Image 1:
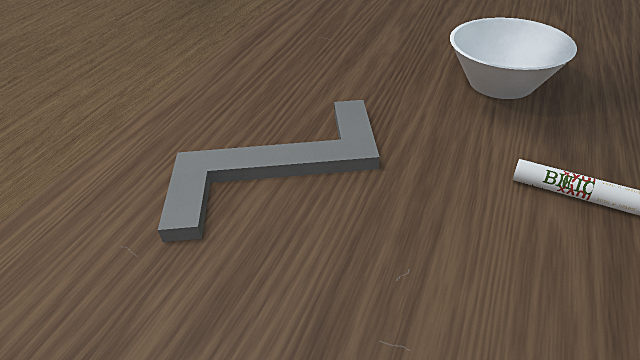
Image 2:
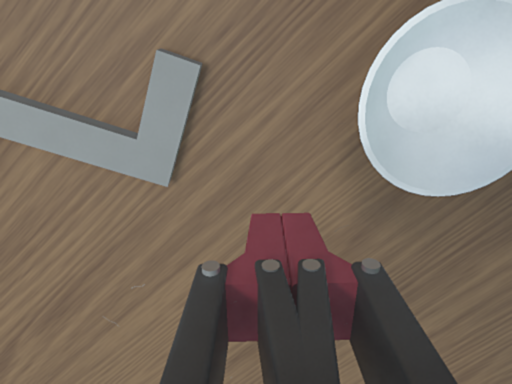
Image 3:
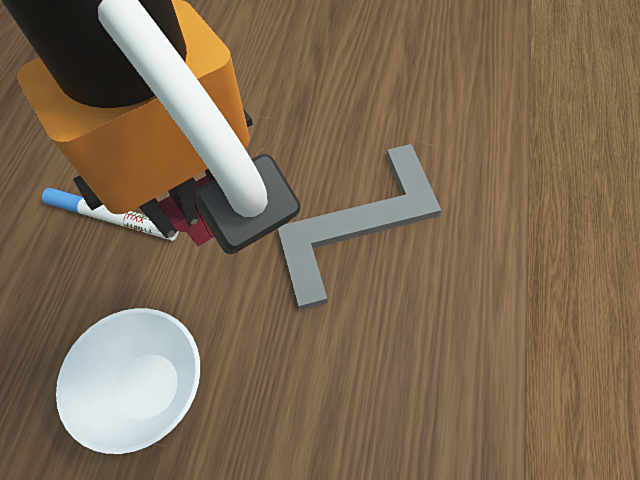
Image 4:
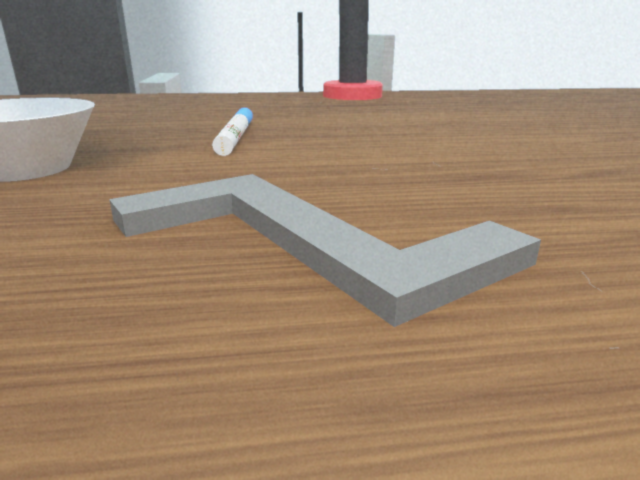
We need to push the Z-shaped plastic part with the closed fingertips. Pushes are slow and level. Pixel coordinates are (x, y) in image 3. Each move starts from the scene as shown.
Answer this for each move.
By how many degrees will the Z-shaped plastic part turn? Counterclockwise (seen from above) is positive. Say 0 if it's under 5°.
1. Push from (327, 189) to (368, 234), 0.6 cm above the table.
20
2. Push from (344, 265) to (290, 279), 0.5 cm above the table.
-10
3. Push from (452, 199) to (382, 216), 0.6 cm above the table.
0
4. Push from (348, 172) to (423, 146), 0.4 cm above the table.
-19
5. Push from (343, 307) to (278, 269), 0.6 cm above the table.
-28
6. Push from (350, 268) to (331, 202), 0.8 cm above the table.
-28
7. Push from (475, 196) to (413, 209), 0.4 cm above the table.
0
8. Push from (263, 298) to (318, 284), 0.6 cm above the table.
11
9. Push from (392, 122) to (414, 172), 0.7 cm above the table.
-16
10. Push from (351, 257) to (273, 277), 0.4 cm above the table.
-11
